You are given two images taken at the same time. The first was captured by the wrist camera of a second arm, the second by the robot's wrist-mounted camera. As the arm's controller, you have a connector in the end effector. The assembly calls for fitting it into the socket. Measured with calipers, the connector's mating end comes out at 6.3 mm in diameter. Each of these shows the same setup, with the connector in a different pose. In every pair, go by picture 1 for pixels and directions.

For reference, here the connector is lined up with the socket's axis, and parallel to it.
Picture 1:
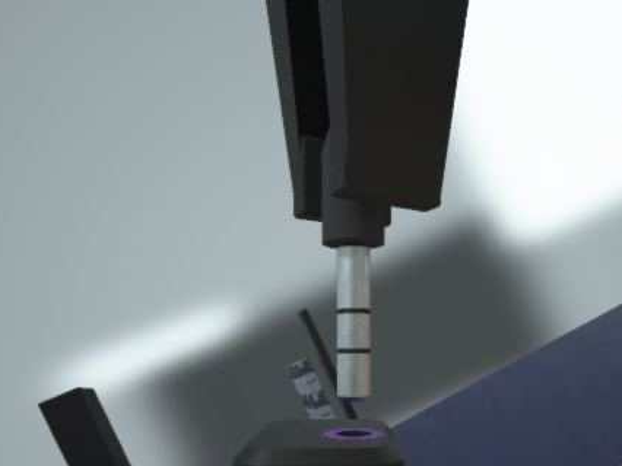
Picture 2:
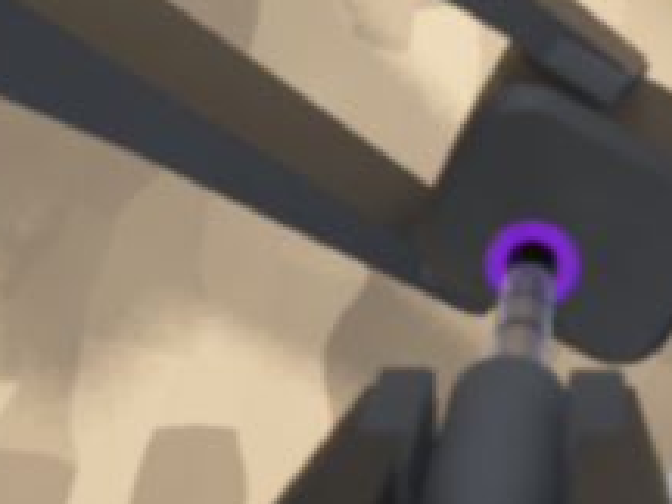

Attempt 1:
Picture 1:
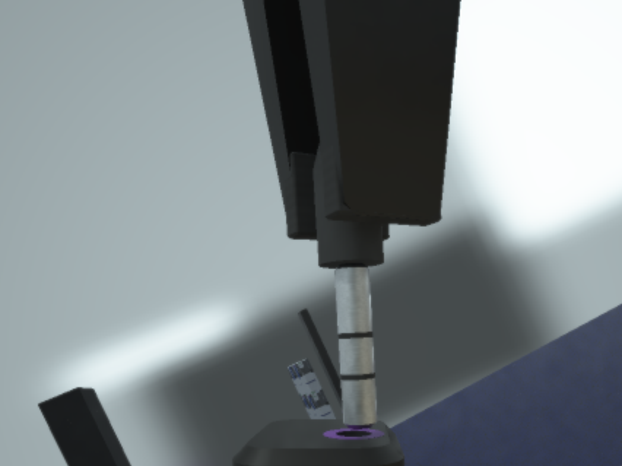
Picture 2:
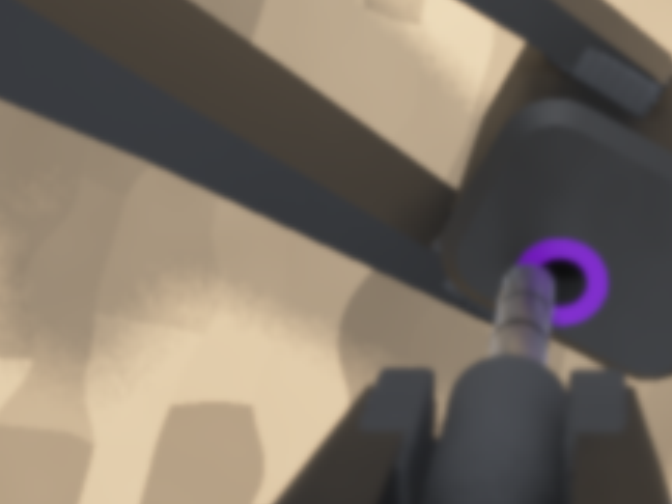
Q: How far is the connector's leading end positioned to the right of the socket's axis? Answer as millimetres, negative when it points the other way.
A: 1.3

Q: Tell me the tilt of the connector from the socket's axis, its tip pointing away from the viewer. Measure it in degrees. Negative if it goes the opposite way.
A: 2

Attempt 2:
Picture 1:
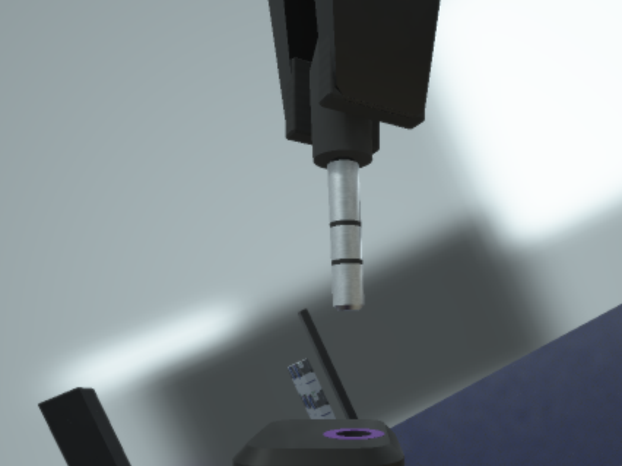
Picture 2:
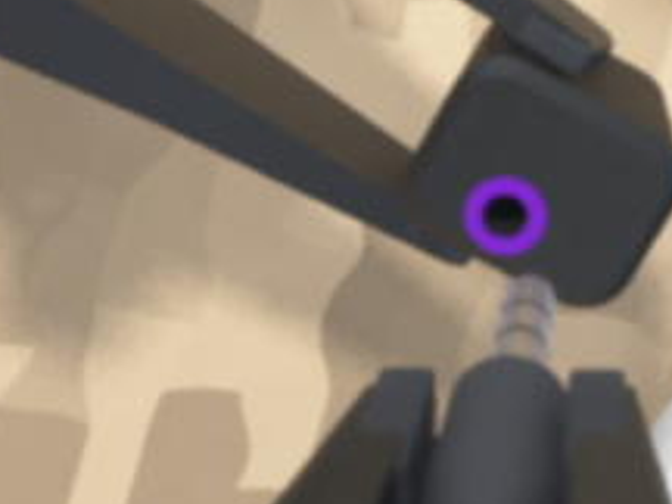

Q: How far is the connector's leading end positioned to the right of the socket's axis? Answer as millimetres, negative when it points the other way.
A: -0.9

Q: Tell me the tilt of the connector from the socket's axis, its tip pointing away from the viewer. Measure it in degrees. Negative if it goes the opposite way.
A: 1

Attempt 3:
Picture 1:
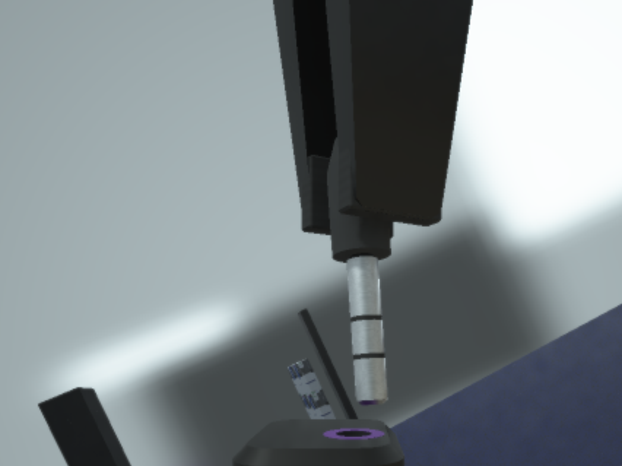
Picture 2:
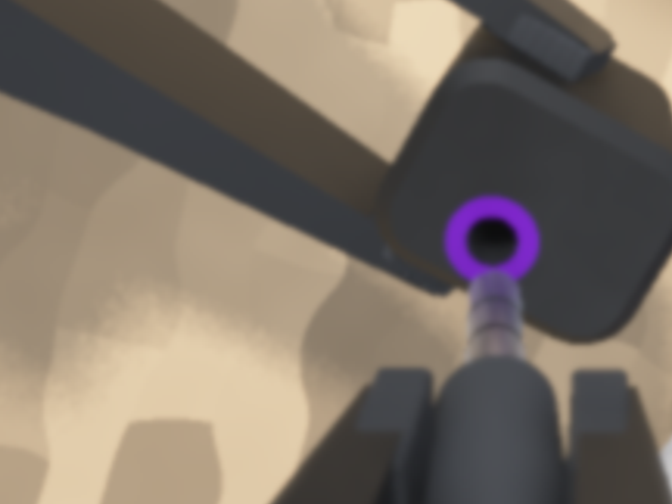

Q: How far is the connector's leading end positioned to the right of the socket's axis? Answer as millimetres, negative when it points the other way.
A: 3.7

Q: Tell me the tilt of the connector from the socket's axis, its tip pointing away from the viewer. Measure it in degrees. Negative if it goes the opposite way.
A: -5
